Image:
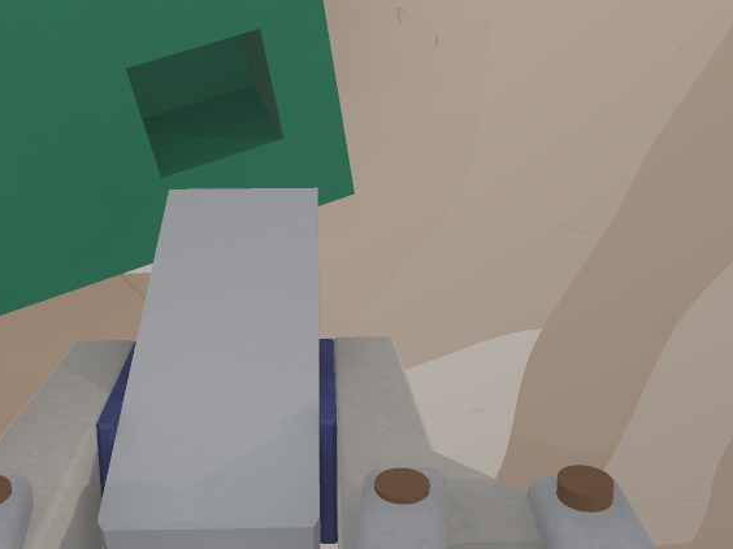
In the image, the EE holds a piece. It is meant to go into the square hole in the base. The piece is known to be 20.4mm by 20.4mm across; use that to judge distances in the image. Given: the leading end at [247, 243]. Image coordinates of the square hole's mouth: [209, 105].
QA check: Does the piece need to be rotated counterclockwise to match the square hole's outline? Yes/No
Yes

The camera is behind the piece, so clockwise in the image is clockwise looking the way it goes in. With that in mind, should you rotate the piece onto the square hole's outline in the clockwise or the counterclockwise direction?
Rotate it in the counterclockwise direction.

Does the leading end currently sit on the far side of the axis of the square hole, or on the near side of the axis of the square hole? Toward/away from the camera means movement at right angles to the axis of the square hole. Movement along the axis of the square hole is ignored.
Far side

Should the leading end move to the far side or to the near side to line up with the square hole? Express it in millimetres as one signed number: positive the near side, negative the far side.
1.0

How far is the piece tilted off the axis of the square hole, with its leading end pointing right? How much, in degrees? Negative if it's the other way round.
18

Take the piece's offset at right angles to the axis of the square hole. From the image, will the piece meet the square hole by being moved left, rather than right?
No

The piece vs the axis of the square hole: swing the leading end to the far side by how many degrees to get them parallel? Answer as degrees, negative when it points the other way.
-6

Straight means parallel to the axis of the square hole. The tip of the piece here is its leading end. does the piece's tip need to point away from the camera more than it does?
no

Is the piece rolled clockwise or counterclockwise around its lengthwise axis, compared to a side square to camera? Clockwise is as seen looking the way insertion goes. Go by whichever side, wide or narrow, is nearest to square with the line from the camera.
Counterclockwise
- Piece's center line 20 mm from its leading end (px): [238, 344]
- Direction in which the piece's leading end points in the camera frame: [-0.02, -0.56, 0.82]
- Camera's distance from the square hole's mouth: 16.4 cm
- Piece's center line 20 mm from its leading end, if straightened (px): [289, 338]
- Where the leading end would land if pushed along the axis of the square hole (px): [192, 118]
